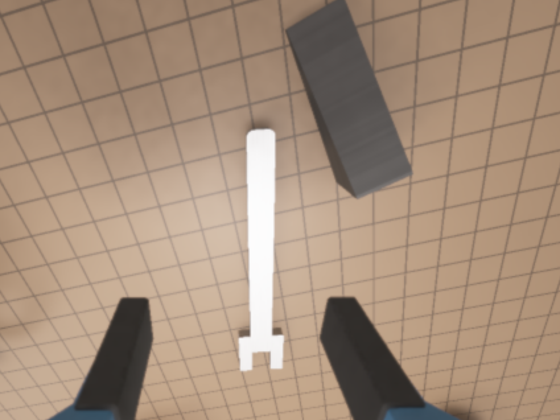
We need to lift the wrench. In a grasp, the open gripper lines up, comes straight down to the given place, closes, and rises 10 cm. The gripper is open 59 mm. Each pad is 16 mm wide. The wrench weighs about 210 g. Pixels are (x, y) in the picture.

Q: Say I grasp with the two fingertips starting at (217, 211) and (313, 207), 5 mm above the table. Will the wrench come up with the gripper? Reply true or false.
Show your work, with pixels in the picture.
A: Way in: clear.
The fingers overlap it by 3 mm from their tips.
Width at the pads: 14 mm
Once gripped, the pads press on it head-on.
Weight: about 210 g
Center of mass: (260, 280), 53 mm horizontally from the middle of where it's gripped
The pads can hold that.
Answer: true
